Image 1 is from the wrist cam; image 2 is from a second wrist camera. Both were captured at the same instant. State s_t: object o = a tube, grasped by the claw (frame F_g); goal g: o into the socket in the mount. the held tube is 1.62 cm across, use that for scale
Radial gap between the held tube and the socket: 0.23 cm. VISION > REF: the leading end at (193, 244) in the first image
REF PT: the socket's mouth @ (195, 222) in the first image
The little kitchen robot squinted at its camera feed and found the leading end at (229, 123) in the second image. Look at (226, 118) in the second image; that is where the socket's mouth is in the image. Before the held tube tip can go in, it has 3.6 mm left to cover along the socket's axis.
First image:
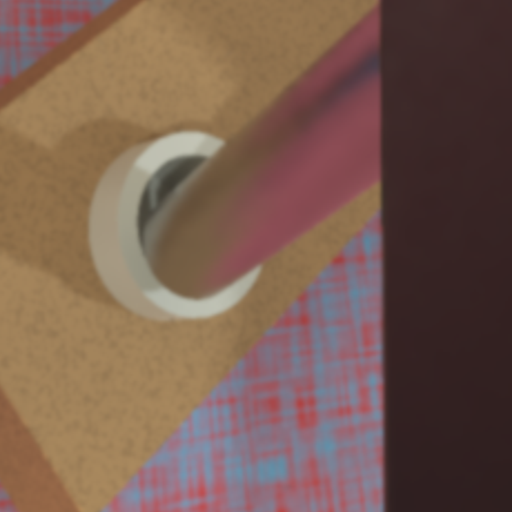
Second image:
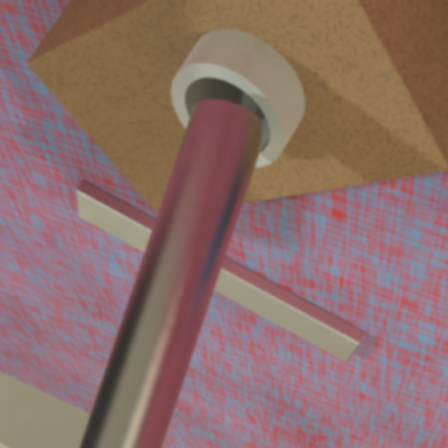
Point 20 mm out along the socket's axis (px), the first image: (266, 209)
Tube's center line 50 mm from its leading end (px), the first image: (336, 129)
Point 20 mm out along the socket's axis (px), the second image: (181, 190)
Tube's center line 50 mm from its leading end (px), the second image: (153, 348)
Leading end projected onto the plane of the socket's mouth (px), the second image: (237, 109)
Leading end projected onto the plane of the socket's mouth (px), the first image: (181, 246)
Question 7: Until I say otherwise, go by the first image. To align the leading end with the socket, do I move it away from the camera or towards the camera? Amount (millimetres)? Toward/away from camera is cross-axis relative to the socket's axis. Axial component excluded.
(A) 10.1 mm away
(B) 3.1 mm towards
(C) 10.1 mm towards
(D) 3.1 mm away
D
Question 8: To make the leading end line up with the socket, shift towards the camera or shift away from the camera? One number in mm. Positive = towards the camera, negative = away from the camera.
-3.1
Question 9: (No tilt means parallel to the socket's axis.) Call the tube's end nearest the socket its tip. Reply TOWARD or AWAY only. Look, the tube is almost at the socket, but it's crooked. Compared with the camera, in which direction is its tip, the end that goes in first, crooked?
AWAY
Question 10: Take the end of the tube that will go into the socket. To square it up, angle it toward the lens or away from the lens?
Toward the lens
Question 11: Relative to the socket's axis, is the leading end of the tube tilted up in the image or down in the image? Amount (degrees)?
Down, 13°
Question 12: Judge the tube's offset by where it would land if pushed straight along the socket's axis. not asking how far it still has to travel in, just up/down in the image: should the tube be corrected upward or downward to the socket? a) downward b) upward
b
